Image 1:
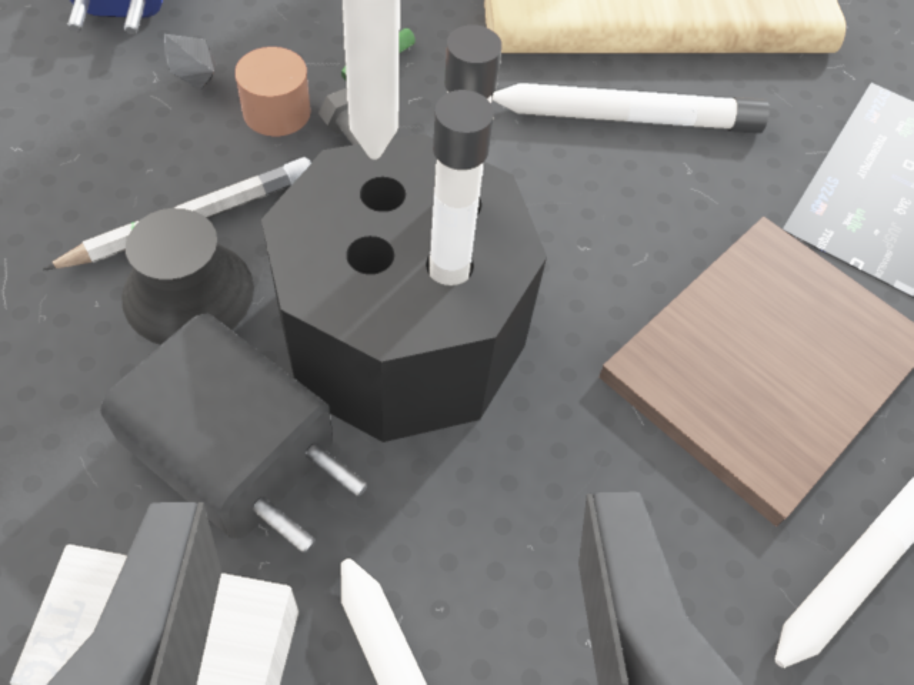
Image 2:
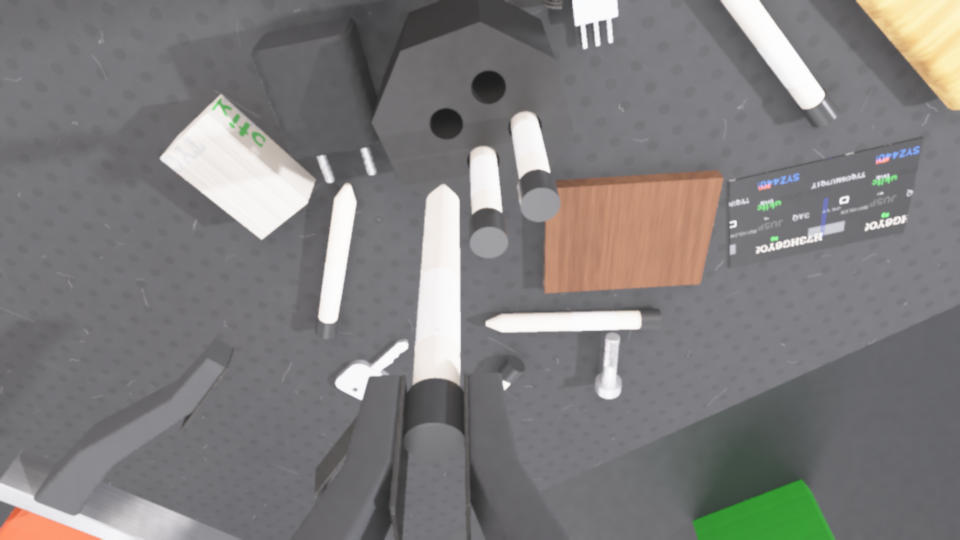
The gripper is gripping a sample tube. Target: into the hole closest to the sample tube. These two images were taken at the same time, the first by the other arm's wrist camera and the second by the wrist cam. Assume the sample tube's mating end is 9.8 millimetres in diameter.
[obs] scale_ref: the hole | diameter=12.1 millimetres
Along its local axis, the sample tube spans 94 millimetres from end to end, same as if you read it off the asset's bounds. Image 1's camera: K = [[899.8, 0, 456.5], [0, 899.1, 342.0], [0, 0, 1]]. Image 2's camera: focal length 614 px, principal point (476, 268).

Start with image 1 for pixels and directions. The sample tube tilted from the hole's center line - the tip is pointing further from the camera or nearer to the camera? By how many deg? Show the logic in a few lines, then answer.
If it were straight, the sample tube would be seen about 43° from end-on
It's seen about 43° from end-on
Its rear end leans 43 - 43 = 0°
=> 0°
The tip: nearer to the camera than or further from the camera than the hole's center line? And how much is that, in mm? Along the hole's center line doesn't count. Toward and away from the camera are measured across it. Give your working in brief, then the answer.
Image 1: tip at (374, 154), hole at (370, 255)
Image 2: tip at (443, 188), hole at (446, 124)
Let g be the gap along the axis, d the offset away from image 1's camera, and s the offset to the right in image 1
s ≈ 1.6 mm
In image 1 it looks 21.1 mm out along the axis: 0.6 g + 0.8 d = 21.1
In image 2 it looks 19.5 mm out along the axis: 0.42 g - 0.75 d + 0.51 s = 19.5
Solving: g = 39.2 mm, d = -3.0 mm
=> nearer, 3.0 mm
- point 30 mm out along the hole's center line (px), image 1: (367, 173)
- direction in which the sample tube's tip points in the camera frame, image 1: [-0.06, 0.52, 0.85]
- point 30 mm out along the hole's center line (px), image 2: (445, 164)
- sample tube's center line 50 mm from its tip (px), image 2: (439, 291)
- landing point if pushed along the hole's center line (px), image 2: (445, 132)
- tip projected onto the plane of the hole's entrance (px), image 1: (376, 264)
